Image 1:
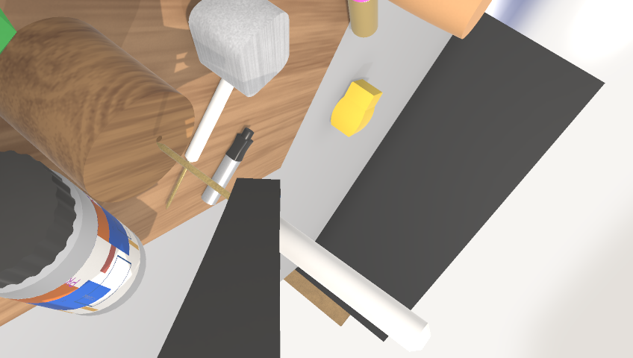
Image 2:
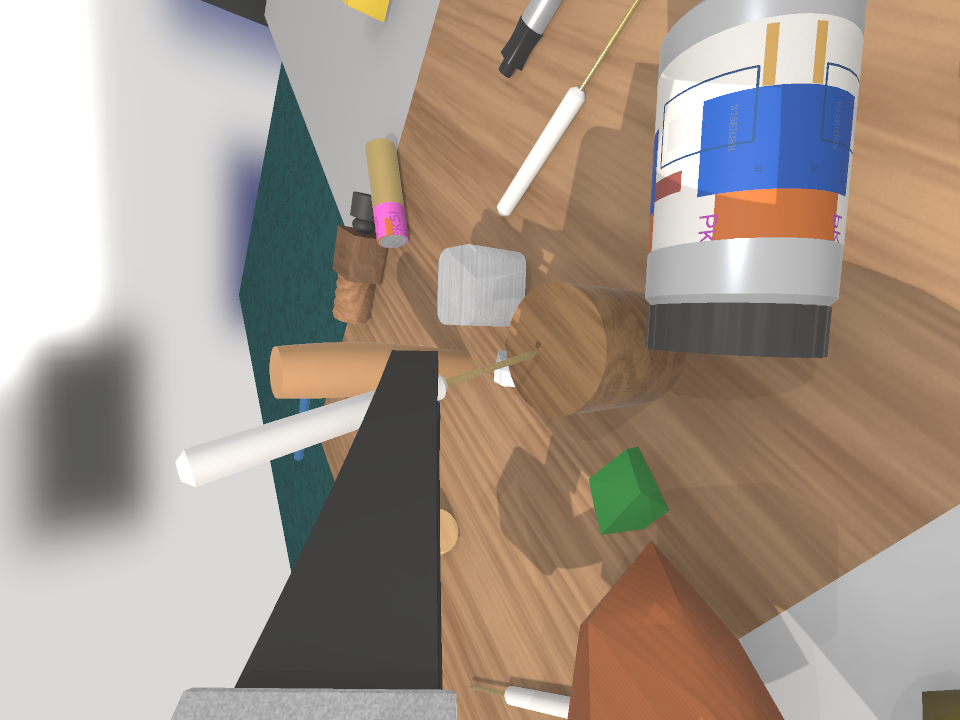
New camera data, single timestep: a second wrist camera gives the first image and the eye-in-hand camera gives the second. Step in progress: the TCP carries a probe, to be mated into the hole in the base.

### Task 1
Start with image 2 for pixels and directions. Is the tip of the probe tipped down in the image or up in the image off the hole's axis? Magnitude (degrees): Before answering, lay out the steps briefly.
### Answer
Tip at (538, 352)
50 mm back along its center line: (403, 396)
If it were straight, that would be at (399, 355)
The difference has a component of 42.1 px down in the image
At about 3.88 px/mm, that's 42.1 / 3.88 = 10.9 mm
Its rear end leans asin(10.9 / 50) = 13° that way, so its tip points up in the image
Answer: up, 13°

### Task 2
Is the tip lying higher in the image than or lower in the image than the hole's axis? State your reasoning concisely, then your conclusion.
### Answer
Tip at (538, 352), hole at (538, 345)
Gap along the axis ≈ 1.8 mm
Pushed straight in, it lands at (542, 352)
Its miss has a component of 7.2 px down in the image
Scale that way ≈ 3.05 px/mm
Offset = 7.2 / 3.05 = 2.4 mm
Answer: lower

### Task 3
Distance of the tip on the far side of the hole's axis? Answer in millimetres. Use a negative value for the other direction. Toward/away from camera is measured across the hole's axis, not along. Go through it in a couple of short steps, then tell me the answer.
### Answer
Image 2: tip at (538, 352), hole at (538, 345)
Image 1: tip at (156, 142), hole at (159, 138)
Let g be the gap along the axis, d the offset away from image 2's camera, and s the offset downward in image 2
s ≈ 2.4 mm
In image 2 it looks 0.0 mm out along the axis: 0.71 g + 0.71 d - 0.01 s = 0.0
In image 1 it looks 1.5 mm across the axis (down is positive): -0.99 d - 0.12 s = 1.5
Solving: g = 1.8 mm, d = -1.8 mm
Answer: -1.8
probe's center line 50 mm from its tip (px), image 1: (268, 225)
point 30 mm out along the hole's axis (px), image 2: (464, 345)
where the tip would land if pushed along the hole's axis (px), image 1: (152, 139)

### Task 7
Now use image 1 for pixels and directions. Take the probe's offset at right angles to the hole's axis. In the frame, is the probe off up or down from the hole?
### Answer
down

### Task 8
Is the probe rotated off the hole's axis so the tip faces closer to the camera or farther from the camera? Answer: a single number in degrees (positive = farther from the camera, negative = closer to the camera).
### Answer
12

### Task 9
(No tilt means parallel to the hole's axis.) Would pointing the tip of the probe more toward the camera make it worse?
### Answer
No
